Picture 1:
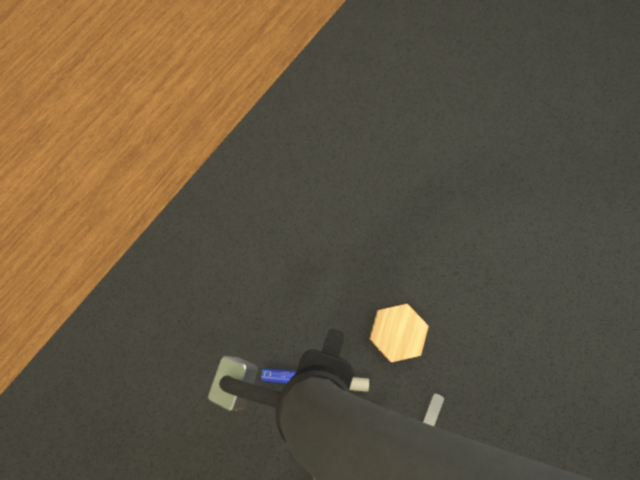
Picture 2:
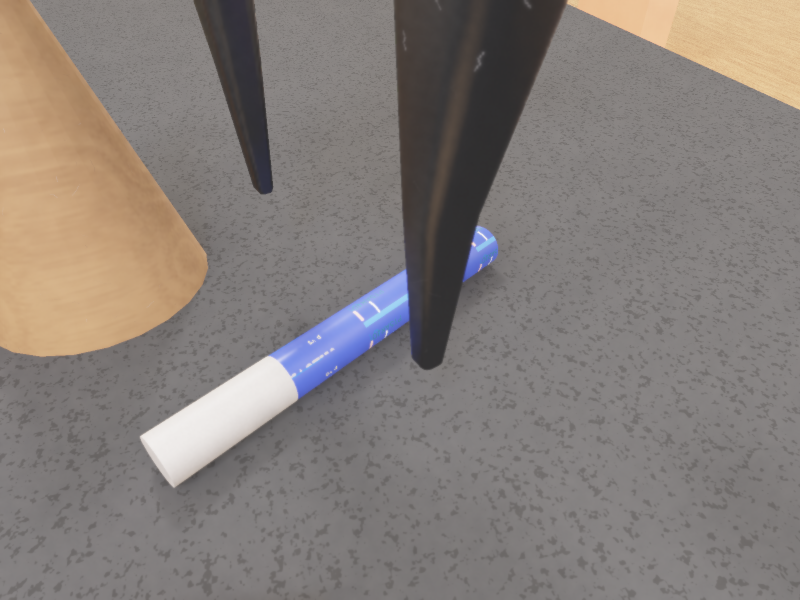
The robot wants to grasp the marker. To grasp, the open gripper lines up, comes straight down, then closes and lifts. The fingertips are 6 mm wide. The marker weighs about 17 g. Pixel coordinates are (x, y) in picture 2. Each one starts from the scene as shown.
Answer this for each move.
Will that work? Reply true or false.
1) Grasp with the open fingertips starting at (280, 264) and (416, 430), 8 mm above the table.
true
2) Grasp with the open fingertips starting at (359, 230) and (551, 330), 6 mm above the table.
true
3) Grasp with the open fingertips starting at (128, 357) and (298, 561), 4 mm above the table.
true
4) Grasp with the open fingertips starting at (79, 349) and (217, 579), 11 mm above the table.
false
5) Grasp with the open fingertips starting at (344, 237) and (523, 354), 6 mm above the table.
true
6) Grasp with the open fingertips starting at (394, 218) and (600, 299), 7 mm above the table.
true
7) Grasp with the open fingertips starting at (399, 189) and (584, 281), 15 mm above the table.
false
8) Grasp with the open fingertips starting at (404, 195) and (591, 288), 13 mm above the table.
false
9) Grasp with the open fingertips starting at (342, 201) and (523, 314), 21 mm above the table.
false
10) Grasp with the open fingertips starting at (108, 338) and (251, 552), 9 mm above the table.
true
